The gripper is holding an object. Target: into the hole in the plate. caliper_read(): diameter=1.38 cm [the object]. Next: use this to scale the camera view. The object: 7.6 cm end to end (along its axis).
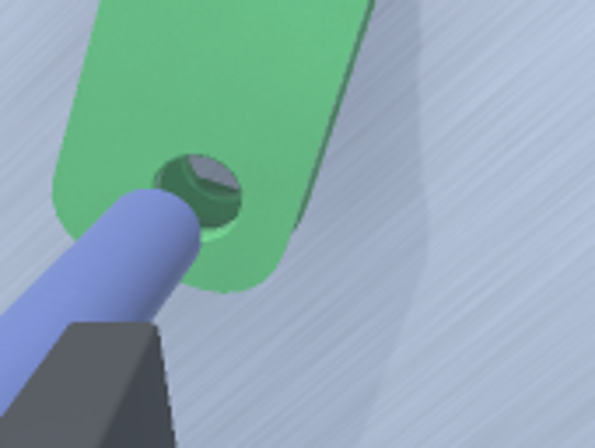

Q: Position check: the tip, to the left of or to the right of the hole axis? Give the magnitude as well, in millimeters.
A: right, 3.0 mm

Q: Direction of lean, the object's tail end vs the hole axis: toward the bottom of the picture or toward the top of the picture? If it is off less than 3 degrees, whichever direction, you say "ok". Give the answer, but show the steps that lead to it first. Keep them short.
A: Tip at (152, 235)
50 mm back along its center line: (28, 381)
If it were straight, that would be at (19, 409)
The difference has a component of 27.3 px toward the top of the picture
At about 8.36 px/mm, that's 27.3 / 8.36 = 3.3 mm
Its tail end leans asin(3.3 / 50) = 4° that way, so its tip points toward the bottom of the picture
Answer: up

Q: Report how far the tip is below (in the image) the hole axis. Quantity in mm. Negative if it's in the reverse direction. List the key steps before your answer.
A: Tip at (152, 235), hole at (197, 197)
Gap along the axis ≈ 33.9 mm
Pushed straight in, it lands at (211, 157)
Its miss has a component of 40.1 px toward the top of the picture
Scale that way ≈ 5.7 px/mm
Offset = 40.1 / 5.7 = 7.0 mm
Answer: -7.0

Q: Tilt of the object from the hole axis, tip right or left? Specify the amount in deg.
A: left, 2 degrees
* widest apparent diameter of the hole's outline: 88 px
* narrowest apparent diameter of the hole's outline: 78 px
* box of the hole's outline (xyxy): [154, 157, 240, 237]
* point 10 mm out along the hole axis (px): (181, 219)
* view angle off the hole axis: 25 degrees
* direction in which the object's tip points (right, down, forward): [-0.04, -0.28, 0.96]
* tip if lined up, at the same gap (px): (136, 280)
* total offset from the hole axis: 7.7 mm
